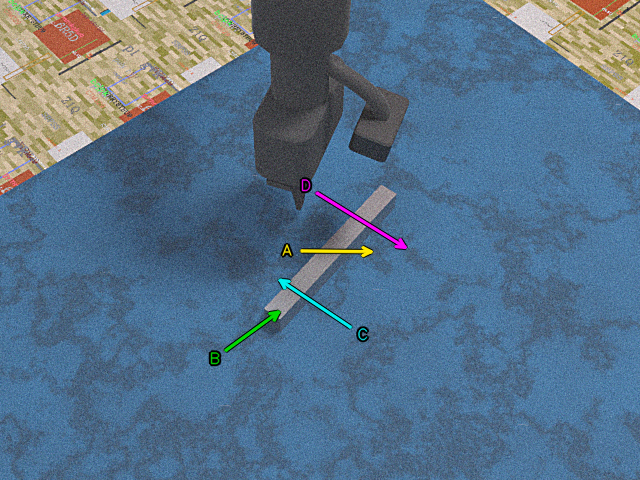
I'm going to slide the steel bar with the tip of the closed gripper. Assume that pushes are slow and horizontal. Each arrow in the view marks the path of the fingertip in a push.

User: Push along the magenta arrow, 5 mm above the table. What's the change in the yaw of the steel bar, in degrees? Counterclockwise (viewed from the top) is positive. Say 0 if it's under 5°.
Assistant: -33

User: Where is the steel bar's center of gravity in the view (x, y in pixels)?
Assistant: (332, 255)
